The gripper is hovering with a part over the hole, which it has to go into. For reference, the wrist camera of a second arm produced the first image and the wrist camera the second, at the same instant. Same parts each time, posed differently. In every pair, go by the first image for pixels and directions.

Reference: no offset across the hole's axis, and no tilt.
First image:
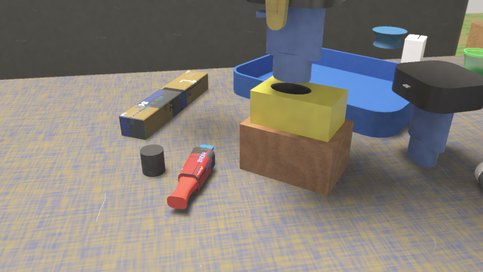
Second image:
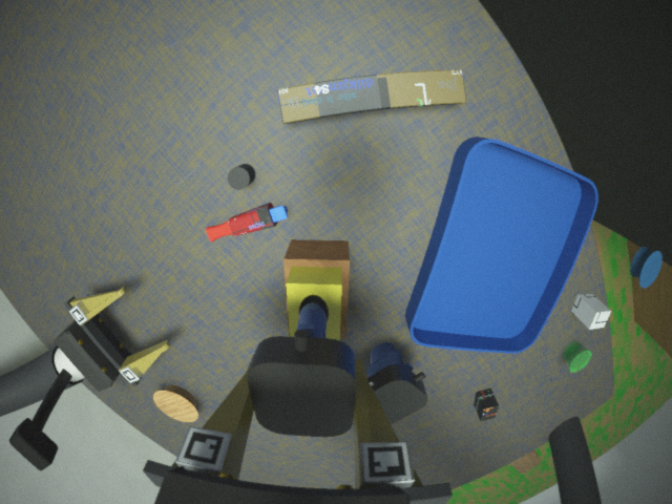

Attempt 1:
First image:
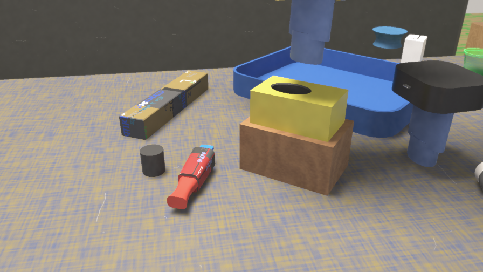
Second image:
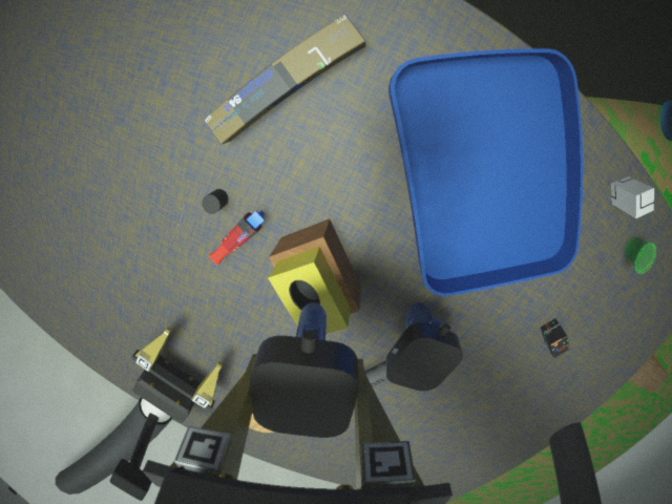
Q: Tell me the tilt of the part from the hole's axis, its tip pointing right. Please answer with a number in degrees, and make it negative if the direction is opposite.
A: -2
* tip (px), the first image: (305, 60)
